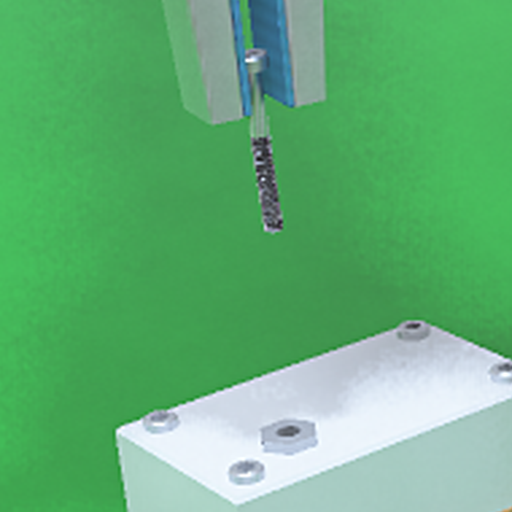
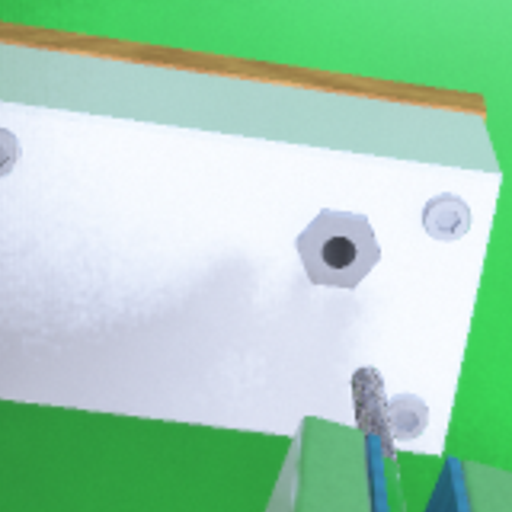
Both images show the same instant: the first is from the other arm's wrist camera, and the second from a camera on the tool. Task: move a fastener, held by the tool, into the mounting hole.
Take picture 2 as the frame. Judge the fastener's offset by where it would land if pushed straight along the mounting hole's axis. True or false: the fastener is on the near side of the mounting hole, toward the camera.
True
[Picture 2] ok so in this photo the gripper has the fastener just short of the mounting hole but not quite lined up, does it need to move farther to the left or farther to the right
farther to the left
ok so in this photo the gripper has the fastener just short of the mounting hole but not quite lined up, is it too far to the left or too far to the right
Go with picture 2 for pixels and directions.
too far to the right
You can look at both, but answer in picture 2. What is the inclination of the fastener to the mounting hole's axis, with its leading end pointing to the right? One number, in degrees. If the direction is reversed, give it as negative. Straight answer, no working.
-2
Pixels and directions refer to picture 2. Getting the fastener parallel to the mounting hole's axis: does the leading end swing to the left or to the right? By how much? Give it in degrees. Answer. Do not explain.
Right, 2 deg
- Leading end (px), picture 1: (274, 229)
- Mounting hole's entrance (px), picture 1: (288, 431)
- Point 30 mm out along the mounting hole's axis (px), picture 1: (267, 252)
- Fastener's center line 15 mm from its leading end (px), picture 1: (259, 132)
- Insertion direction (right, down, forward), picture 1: [0.07, 0.89, 0.44]
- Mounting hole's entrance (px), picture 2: (338, 252)
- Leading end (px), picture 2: (366, 379)
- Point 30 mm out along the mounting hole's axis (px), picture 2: (349, 388)
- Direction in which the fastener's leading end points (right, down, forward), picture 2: [-0.08, -0.31, 0.95]
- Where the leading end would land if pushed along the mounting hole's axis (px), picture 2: (351, 221)
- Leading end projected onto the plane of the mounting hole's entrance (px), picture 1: (298, 440)
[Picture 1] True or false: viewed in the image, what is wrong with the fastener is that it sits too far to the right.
True
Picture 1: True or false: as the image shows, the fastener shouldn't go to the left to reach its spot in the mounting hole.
False
